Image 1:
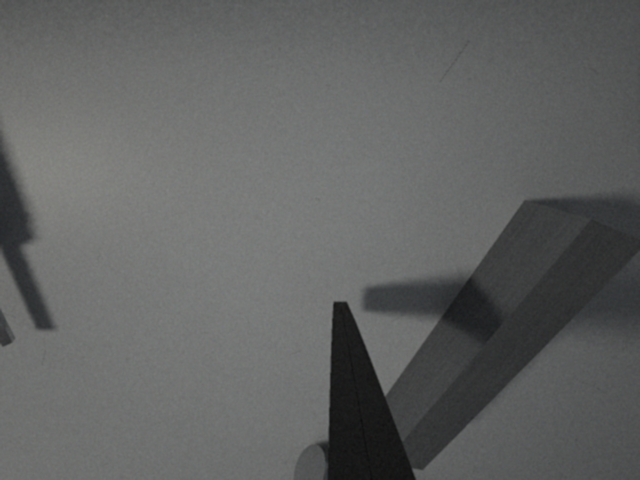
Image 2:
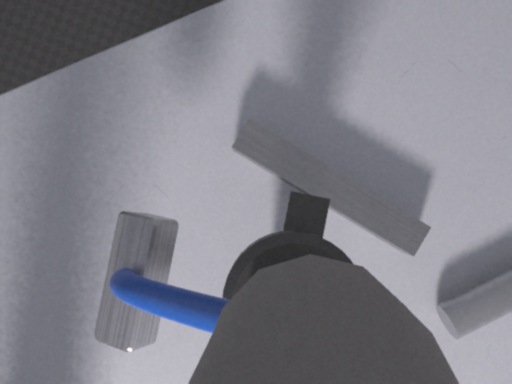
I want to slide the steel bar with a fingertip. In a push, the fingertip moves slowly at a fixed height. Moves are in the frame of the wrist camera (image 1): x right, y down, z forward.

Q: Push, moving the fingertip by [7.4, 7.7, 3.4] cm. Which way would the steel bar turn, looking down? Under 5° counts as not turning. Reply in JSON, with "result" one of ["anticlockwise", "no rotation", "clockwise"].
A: {"result": "anticlockwise"}

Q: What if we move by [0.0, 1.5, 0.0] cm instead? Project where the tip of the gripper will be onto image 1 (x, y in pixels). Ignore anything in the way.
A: [339, 344]

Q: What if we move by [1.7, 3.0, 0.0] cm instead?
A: [374, 376]

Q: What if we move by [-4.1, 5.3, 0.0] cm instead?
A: [252, 424]
